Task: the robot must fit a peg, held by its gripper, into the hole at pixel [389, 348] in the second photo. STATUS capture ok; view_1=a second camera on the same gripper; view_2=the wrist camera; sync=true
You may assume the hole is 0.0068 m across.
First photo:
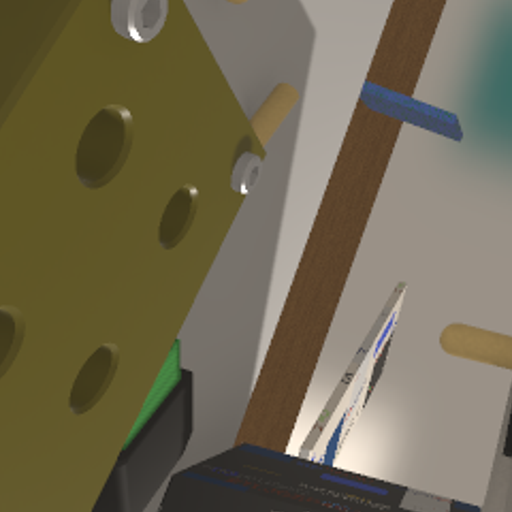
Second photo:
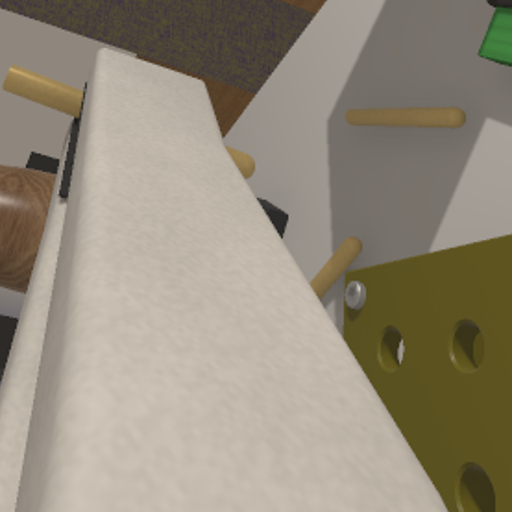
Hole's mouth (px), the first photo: (179, 216)
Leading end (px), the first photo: (440, 335)
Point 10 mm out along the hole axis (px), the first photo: (269, 246)
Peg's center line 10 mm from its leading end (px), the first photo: (503, 351)
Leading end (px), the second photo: (254, 170)
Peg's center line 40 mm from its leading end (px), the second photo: (58, 95)
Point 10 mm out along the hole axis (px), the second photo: (341, 335)
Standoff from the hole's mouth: 30 mm
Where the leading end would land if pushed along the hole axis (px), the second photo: (389, 212)
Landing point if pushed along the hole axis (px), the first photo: (237, 271)
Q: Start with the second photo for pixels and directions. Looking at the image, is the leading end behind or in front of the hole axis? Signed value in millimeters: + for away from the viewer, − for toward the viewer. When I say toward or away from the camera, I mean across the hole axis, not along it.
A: 7
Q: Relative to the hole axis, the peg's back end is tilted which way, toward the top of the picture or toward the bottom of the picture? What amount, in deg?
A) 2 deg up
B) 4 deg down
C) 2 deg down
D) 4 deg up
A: D
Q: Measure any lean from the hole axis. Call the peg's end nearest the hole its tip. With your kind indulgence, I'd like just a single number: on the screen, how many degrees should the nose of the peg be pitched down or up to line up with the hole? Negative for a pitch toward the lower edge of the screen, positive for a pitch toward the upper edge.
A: +4°
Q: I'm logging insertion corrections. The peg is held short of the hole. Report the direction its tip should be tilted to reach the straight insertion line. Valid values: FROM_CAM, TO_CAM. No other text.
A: FROM_CAM
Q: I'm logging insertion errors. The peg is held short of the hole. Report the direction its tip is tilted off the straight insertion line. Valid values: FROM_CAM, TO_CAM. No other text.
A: TO_CAM
